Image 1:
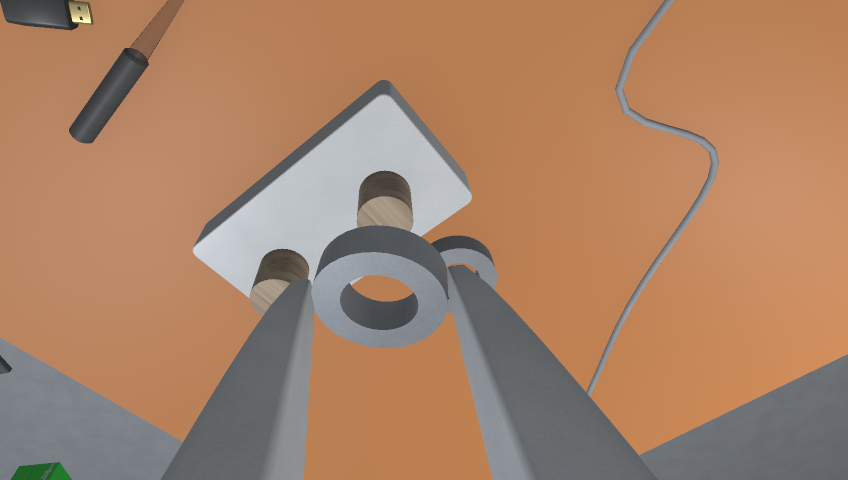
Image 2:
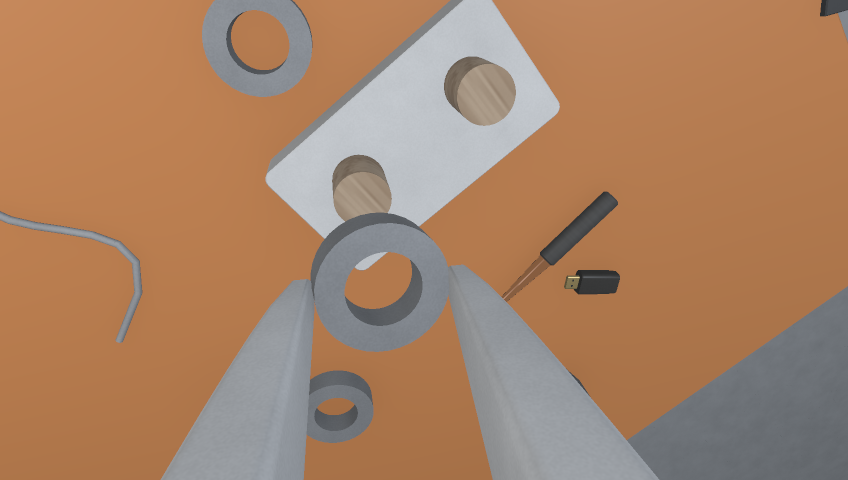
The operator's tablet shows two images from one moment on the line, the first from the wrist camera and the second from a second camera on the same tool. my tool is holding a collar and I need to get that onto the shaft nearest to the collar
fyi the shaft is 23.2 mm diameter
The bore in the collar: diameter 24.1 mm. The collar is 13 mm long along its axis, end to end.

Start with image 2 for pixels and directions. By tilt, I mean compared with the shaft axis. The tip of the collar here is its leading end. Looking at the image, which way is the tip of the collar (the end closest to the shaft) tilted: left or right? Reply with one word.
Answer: left
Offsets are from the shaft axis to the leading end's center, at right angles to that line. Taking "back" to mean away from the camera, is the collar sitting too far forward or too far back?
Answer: too far back
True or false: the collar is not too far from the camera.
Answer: False
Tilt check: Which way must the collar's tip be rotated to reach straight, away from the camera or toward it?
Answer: The tip must be rotated 6° toward the camera.
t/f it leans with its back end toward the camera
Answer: true
